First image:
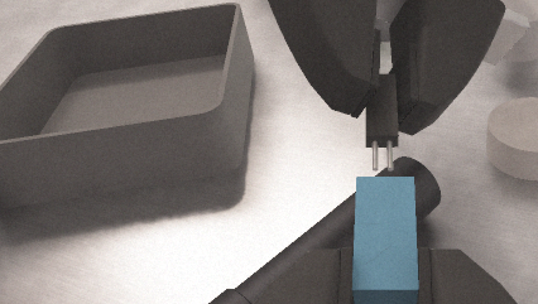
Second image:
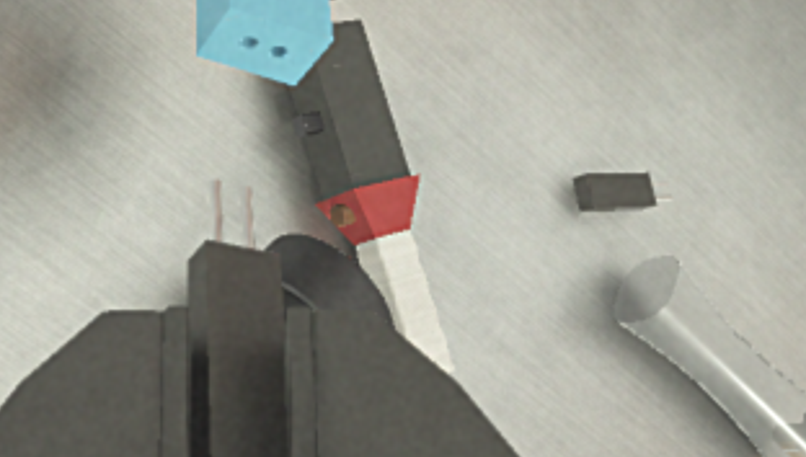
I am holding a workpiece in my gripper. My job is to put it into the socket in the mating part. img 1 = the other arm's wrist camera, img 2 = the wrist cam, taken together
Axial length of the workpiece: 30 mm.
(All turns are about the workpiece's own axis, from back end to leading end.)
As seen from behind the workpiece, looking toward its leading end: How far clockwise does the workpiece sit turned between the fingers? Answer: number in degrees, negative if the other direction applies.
+25.3
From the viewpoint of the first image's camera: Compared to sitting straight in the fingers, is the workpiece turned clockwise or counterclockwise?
Counterclockwise
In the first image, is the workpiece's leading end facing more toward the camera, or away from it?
Toward
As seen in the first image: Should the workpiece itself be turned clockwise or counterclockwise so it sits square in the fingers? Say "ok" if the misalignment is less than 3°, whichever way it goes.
Clockwise
